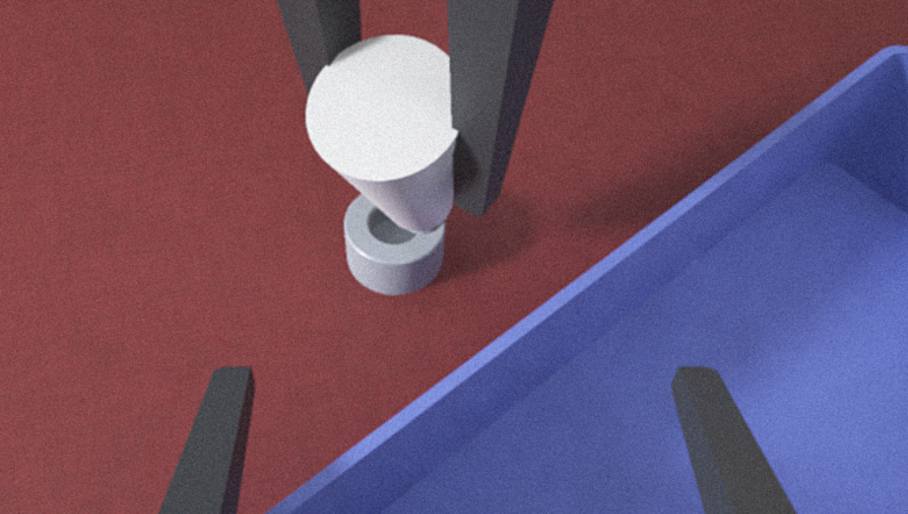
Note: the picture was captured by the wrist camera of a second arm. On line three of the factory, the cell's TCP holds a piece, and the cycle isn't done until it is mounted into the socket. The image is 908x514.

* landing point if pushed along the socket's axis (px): (422, 237)
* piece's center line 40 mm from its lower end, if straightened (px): (430, 79)
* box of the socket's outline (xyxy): [369, 201, 420, 242]
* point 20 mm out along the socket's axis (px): (394, 166)
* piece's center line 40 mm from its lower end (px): (392, 128)
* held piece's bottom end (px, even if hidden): (424, 212)
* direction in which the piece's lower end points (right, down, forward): [0.17, 0.26, 0.95]
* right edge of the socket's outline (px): (420, 222)
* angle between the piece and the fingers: 19°
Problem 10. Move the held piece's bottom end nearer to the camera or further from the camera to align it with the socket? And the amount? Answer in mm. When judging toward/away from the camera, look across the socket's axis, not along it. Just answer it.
further, 4.5 mm
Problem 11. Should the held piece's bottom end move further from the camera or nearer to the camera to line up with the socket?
further
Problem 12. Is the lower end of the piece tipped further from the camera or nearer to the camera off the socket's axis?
further
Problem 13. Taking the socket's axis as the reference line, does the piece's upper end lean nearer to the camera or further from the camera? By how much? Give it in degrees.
nearer, 16°
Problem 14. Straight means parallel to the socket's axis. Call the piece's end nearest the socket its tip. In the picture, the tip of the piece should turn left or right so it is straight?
left
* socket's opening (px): (394, 221)
